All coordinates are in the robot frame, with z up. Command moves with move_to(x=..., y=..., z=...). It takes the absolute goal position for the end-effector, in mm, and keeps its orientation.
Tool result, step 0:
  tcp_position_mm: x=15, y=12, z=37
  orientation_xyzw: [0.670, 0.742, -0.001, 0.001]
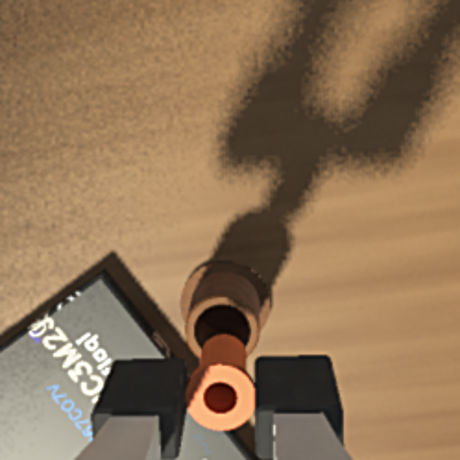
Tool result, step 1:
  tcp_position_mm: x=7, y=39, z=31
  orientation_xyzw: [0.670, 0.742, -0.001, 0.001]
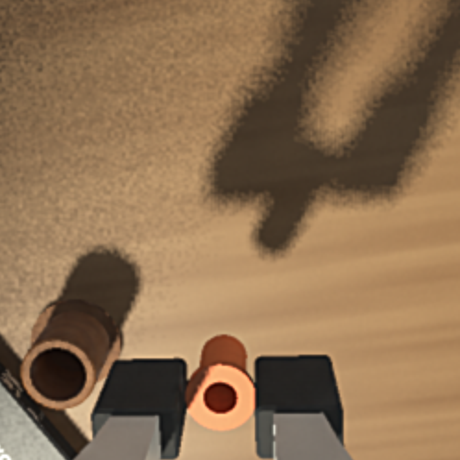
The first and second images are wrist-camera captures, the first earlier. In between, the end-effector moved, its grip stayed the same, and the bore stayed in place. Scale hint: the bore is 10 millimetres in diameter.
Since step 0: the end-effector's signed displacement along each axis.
x=-8, y=27, z=-6
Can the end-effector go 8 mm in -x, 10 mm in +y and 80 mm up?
move_to(x=-1, y=49, z=111)
